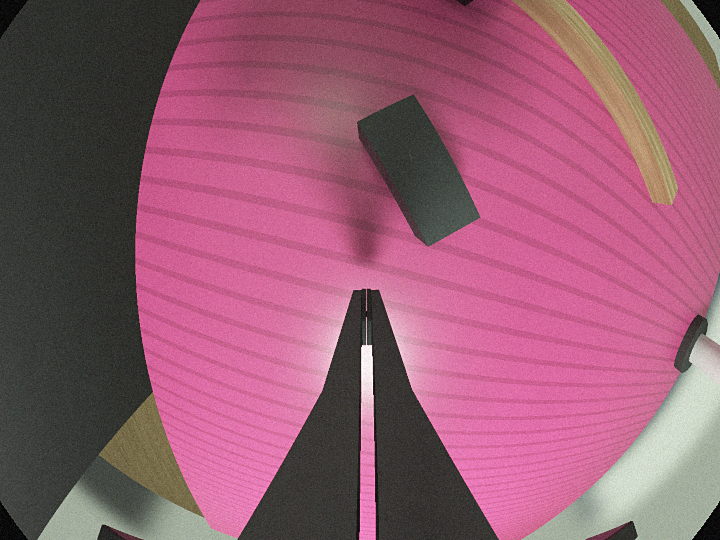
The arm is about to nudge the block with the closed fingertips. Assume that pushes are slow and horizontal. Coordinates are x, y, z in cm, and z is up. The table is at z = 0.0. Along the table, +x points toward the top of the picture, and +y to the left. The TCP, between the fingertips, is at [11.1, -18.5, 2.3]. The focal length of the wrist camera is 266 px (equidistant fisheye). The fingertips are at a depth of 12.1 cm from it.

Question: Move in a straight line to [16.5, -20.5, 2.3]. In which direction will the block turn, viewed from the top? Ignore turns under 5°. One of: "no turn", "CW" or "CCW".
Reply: CCW

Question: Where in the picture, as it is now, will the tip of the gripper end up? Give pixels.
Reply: [415, 179]
